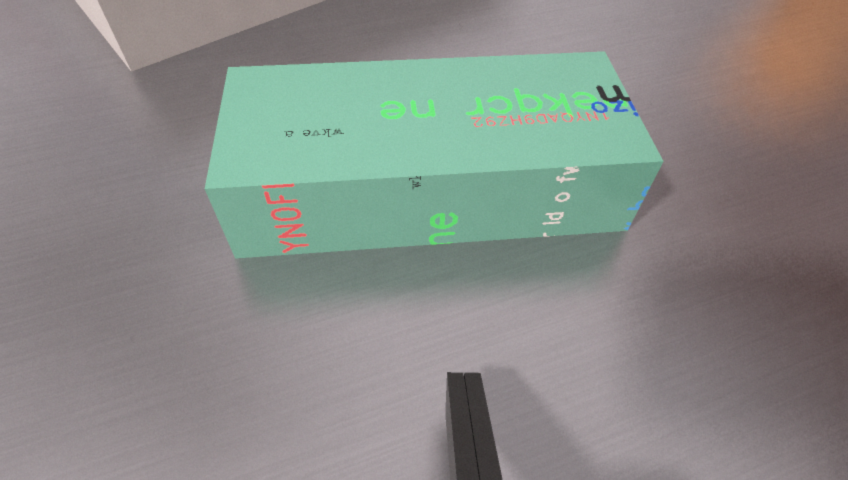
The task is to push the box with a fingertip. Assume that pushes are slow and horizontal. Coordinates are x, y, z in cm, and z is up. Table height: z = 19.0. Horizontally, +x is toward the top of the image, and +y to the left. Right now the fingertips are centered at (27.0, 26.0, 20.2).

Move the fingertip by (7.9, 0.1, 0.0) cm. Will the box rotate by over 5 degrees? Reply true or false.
true

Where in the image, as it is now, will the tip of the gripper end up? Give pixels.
(447, 134)

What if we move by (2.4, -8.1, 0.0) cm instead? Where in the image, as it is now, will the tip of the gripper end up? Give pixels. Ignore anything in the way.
(803, 297)

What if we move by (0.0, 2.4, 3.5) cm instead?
(327, 302)

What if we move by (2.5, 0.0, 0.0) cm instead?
(457, 286)

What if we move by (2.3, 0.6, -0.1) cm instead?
(432, 297)
